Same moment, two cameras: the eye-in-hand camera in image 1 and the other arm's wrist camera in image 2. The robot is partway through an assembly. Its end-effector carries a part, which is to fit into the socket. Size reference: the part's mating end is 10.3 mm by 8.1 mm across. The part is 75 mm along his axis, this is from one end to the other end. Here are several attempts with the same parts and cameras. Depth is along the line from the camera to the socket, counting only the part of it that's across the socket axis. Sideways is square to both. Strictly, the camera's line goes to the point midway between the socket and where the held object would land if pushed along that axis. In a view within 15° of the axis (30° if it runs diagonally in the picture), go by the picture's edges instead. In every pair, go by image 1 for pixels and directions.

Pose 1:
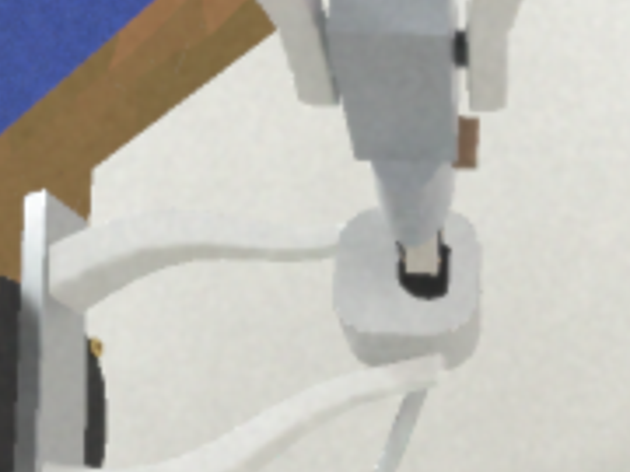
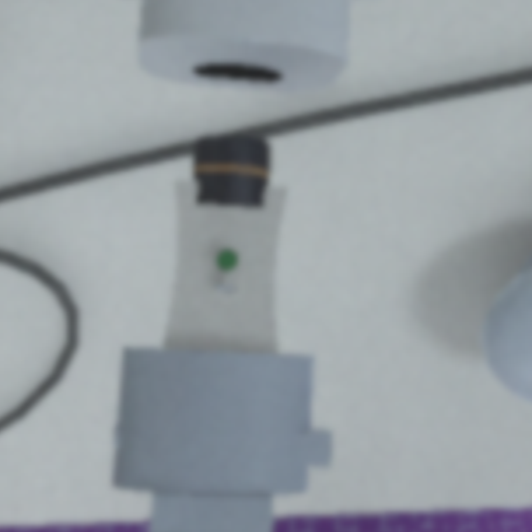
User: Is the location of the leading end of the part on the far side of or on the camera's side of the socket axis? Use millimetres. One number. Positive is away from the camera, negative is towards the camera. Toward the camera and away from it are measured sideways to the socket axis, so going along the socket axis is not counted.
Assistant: 0.0
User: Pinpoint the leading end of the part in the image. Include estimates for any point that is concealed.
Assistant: [426, 249]
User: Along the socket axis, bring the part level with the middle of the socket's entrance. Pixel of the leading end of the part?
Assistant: [428, 270]

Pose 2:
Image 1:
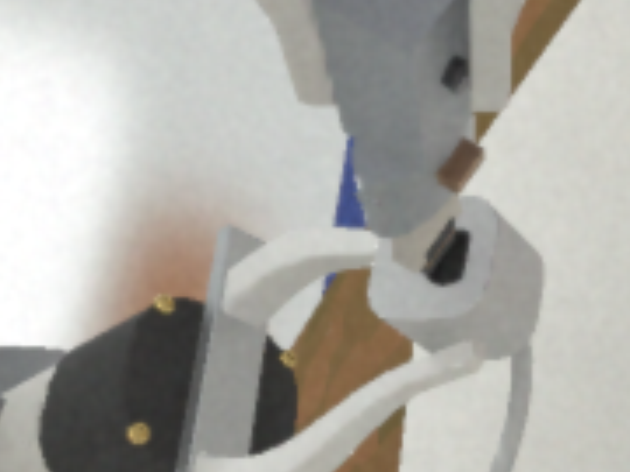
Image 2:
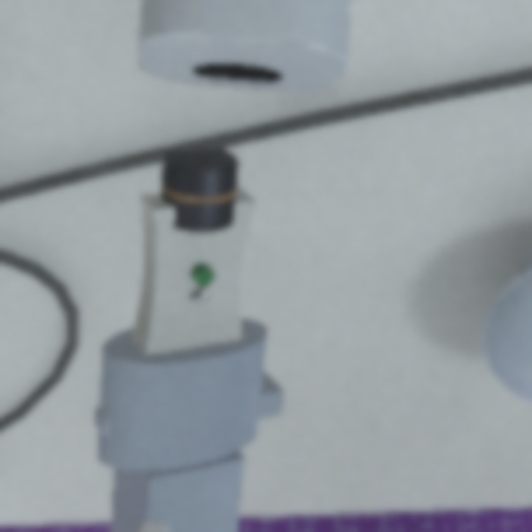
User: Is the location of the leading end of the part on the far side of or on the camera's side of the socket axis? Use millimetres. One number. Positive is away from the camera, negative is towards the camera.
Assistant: -4.7
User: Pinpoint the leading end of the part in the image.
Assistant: [429, 249]
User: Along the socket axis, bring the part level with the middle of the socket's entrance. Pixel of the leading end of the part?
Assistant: [458, 275]

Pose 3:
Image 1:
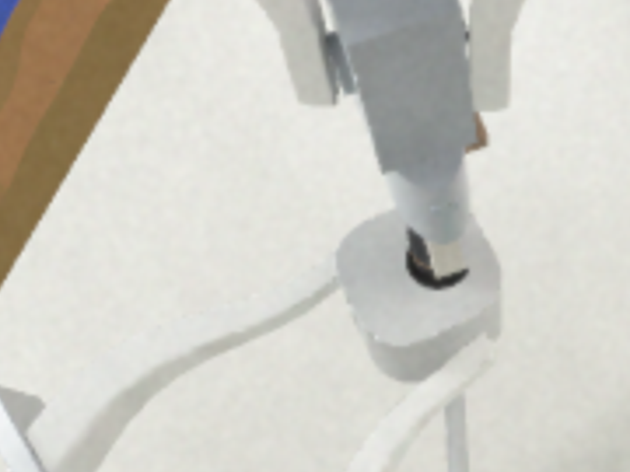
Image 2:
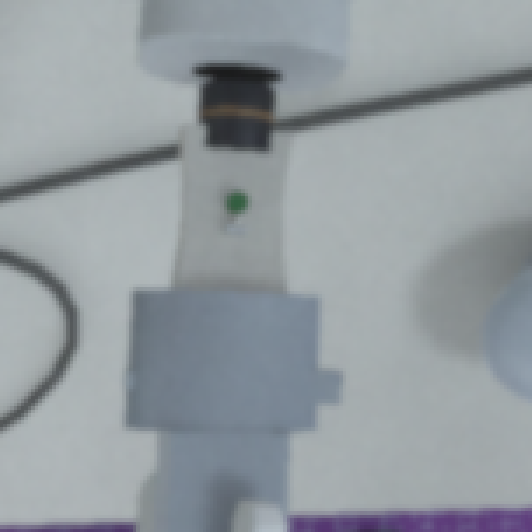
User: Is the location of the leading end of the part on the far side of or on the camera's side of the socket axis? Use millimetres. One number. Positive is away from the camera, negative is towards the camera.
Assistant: 0.3
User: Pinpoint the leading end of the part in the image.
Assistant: [440, 252]
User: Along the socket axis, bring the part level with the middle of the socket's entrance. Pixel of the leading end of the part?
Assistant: [441, 256]

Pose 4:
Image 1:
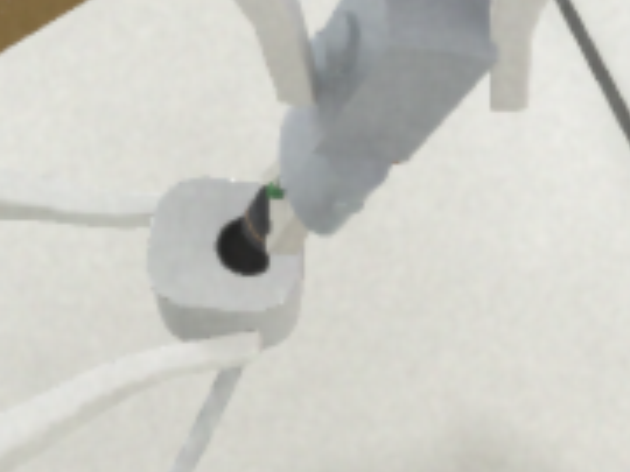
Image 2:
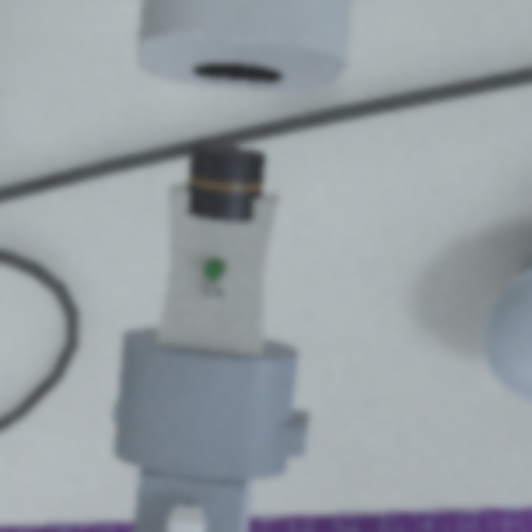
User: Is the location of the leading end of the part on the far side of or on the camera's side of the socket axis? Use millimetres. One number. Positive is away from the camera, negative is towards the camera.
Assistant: -1.1
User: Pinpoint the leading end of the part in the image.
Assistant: [269, 227]
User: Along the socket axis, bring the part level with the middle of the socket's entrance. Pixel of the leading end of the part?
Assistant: [271, 249]

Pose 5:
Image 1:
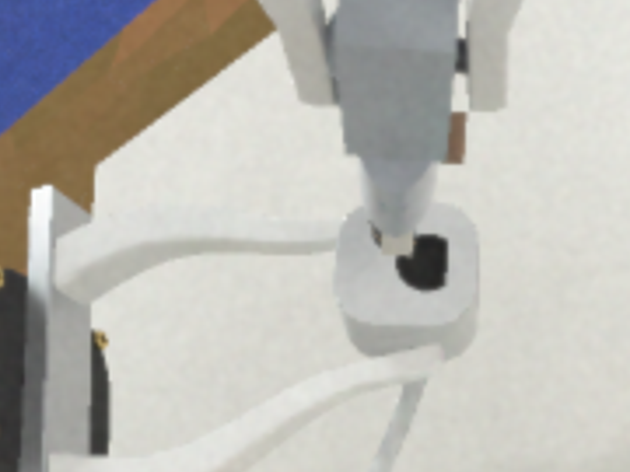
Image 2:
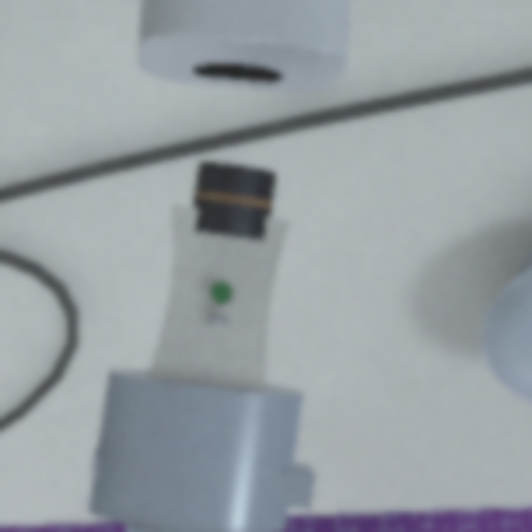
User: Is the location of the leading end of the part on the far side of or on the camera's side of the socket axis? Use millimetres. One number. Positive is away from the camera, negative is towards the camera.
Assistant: 1.5
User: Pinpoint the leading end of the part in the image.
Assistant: [398, 228]
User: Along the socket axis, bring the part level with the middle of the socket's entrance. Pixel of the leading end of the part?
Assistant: [404, 259]

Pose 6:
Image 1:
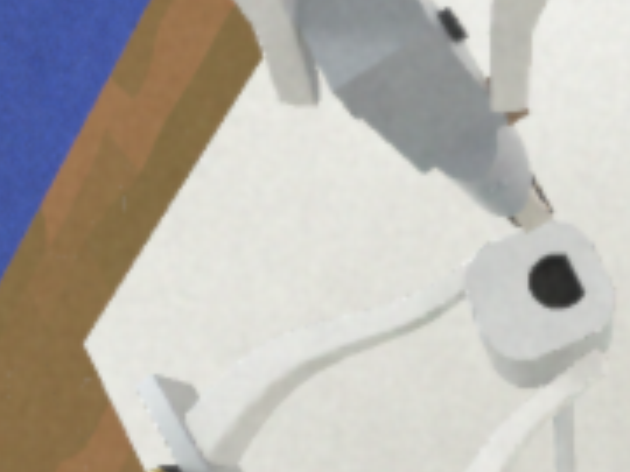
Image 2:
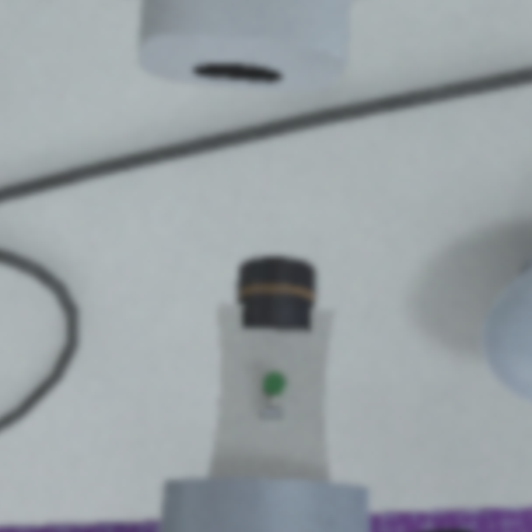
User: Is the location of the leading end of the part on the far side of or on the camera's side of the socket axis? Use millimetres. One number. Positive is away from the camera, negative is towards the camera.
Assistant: 5.6
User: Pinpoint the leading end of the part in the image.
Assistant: [530, 202]
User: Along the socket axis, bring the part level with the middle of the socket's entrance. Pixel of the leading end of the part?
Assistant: [536, 256]
